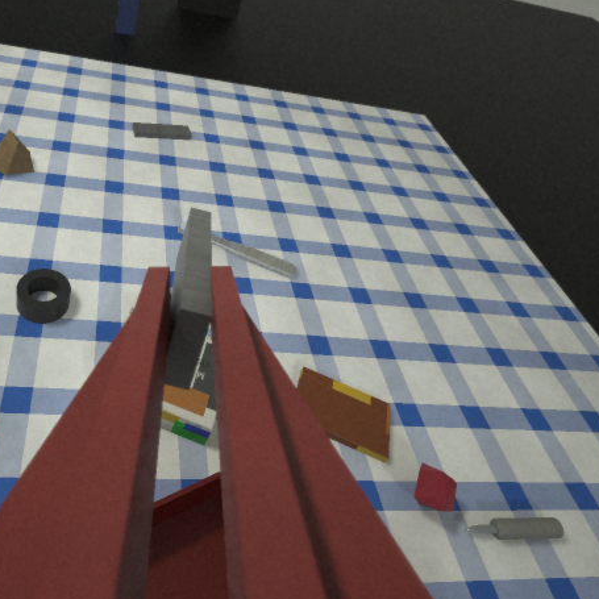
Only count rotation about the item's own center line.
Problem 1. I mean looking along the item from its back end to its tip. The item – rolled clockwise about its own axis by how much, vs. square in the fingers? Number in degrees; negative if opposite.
15

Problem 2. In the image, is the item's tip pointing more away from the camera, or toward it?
Away
